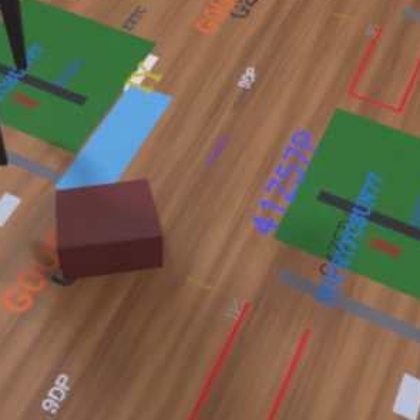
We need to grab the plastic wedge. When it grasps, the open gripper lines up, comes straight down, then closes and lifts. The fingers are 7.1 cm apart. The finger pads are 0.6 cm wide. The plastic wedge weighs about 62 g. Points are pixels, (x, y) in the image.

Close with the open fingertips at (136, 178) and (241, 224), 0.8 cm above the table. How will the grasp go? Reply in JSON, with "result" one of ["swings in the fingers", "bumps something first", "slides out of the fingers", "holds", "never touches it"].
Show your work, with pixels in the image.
Way in: clear.
The fingers overlap it by 0.1 cm from their tips.
They meet a corner or a slope.
That's too steep for friction to hold.
Answer: {"result": "slides out of the fingers"}
